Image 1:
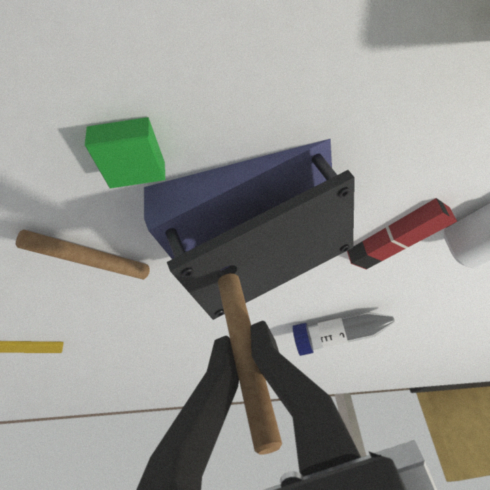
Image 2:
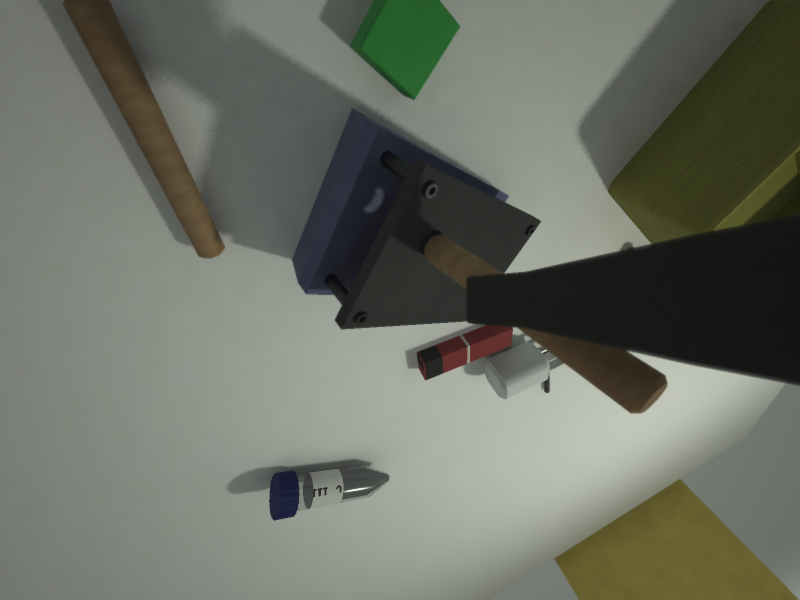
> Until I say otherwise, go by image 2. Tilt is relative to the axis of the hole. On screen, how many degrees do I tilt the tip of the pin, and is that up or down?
4°, up
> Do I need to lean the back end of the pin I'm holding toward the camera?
No.
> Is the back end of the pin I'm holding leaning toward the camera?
Yes.
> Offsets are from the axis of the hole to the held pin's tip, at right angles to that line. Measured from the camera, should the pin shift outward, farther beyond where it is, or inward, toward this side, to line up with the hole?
Outward
